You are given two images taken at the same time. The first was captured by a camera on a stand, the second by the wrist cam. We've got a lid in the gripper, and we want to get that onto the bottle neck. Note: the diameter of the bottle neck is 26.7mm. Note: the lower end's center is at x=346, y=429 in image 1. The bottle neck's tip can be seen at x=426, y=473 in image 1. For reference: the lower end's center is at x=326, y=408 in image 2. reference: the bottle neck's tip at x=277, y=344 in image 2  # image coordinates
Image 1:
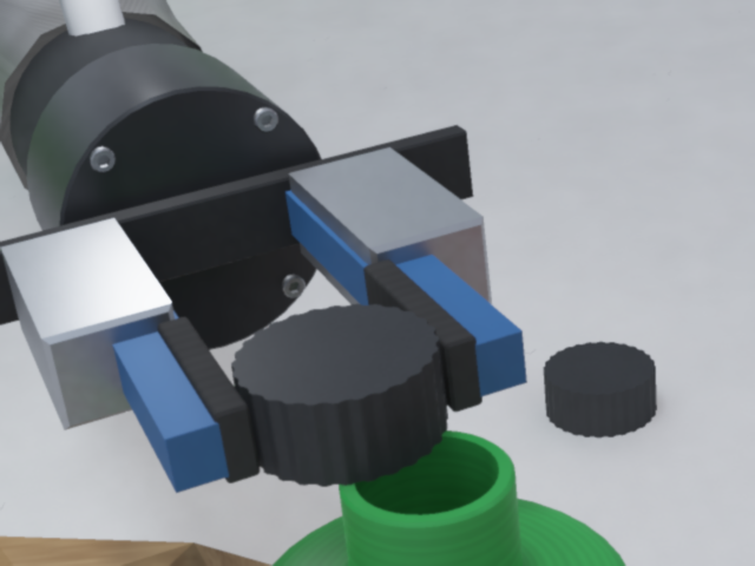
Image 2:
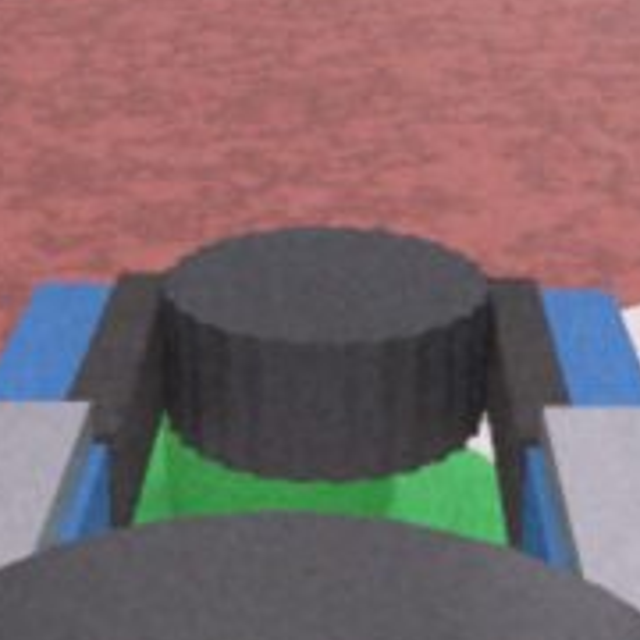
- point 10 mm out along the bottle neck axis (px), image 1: x=420, y=416
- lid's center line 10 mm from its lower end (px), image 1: x=338, y=374
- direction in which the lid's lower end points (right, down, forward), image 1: [0.12, 0.90, 0.42]
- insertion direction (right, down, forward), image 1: [0.10, 0.90, 0.42]
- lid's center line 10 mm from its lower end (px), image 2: x=327, y=317
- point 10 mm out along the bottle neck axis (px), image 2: x=274, y=261
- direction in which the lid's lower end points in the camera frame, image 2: [-0.03, 0.94, 0.35]
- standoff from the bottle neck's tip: 0.5 mm
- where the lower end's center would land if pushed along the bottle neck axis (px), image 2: x=326, y=413
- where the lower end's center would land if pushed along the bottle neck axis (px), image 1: x=347, y=432
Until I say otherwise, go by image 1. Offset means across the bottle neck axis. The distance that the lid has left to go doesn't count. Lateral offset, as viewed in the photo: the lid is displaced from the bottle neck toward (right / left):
Left
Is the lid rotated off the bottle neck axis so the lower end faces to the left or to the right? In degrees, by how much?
1.3° right
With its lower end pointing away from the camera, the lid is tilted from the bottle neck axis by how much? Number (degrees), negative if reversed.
0.5
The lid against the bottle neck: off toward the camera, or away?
away
